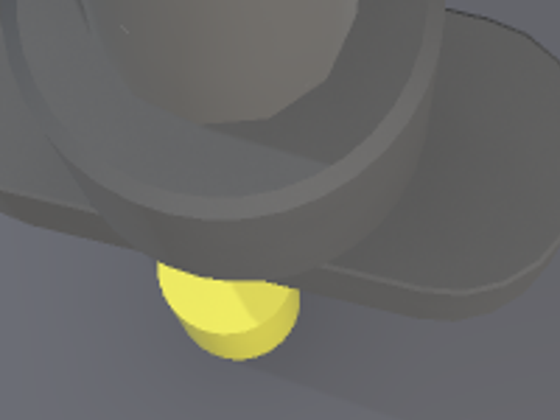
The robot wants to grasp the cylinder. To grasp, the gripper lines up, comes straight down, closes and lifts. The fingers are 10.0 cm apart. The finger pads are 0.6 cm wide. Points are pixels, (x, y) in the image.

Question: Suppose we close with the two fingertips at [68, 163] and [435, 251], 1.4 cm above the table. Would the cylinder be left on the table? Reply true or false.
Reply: true
